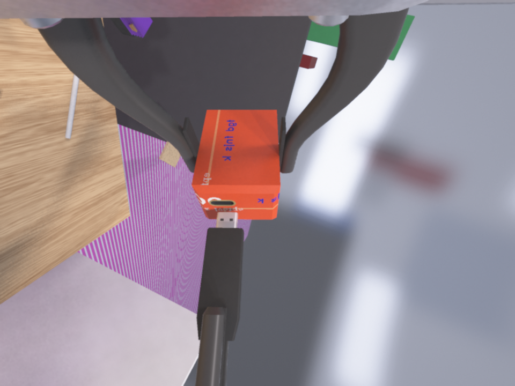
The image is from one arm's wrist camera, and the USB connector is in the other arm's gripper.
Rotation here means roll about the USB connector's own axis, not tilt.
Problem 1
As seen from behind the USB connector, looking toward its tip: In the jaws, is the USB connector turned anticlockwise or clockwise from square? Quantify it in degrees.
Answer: 0°
